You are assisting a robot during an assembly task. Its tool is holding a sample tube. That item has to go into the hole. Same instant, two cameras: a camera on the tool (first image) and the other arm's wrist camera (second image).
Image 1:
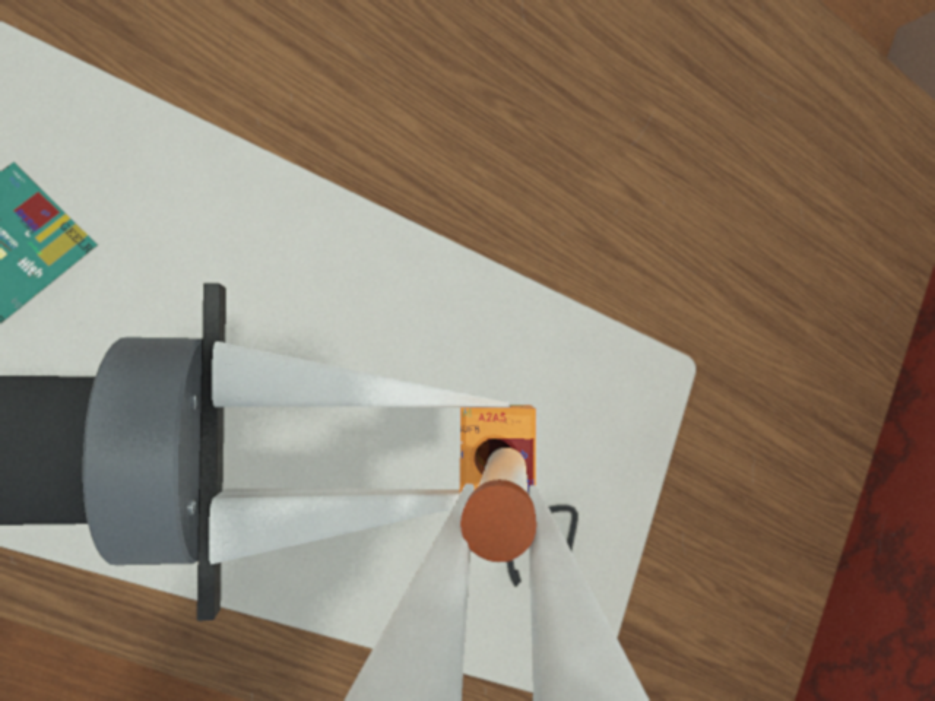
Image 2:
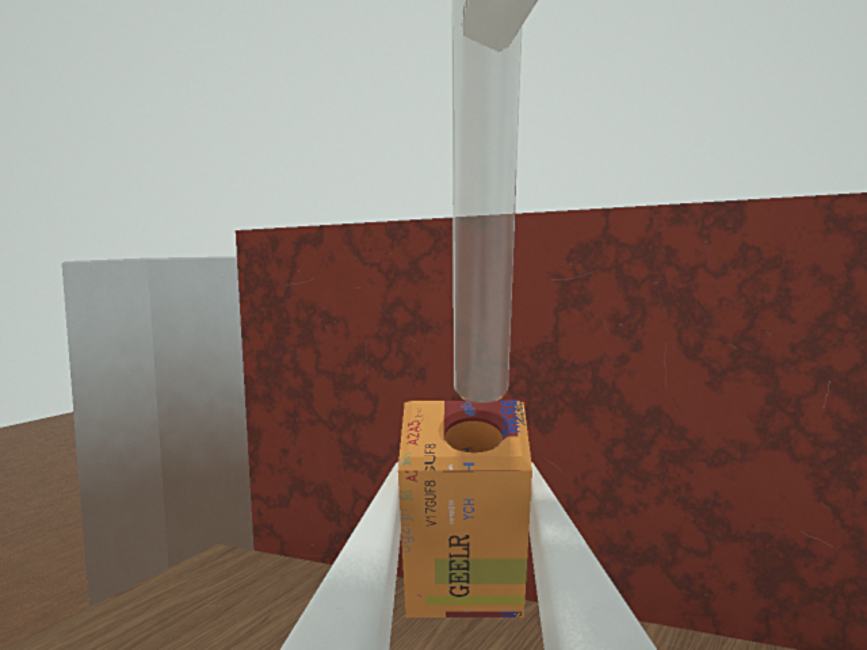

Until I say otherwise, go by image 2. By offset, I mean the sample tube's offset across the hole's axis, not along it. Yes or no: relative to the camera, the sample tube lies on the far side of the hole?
Yes
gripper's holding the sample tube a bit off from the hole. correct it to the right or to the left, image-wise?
to the left
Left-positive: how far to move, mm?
1.7 mm
